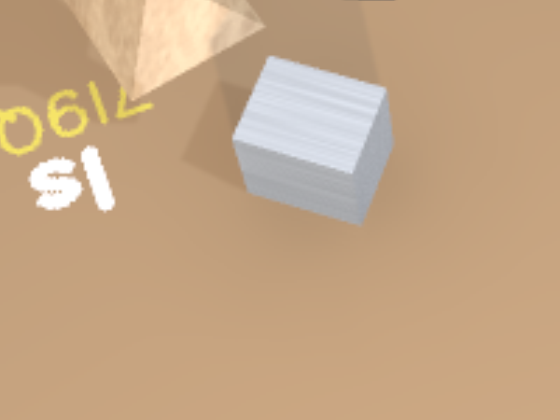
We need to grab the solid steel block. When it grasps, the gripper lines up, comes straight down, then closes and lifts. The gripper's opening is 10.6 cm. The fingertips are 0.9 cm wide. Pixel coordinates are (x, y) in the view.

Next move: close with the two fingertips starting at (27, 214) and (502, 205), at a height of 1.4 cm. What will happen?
It slips out as the fingers close.
